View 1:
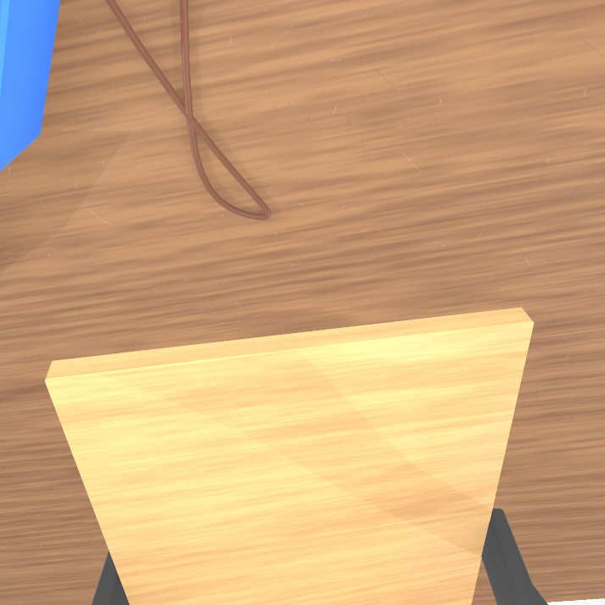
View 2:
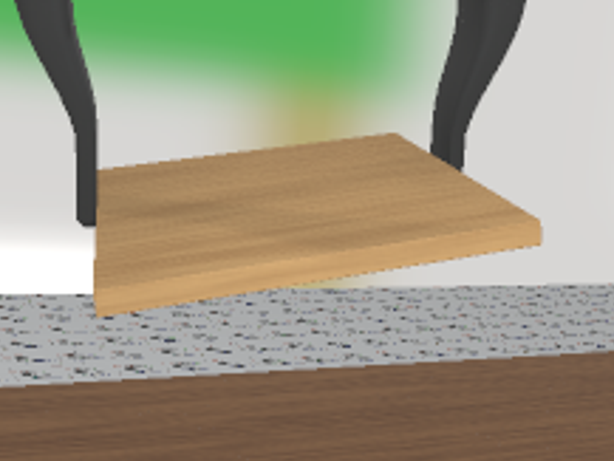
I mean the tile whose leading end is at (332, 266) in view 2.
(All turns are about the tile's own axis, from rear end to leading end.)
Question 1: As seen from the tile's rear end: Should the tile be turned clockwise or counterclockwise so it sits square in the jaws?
counterclockwise

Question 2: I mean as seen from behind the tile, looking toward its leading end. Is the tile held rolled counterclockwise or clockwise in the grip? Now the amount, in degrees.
6.4 deg clockwise

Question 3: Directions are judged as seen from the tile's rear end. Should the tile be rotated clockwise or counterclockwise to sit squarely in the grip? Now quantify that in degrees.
6.4 deg counterclockwise
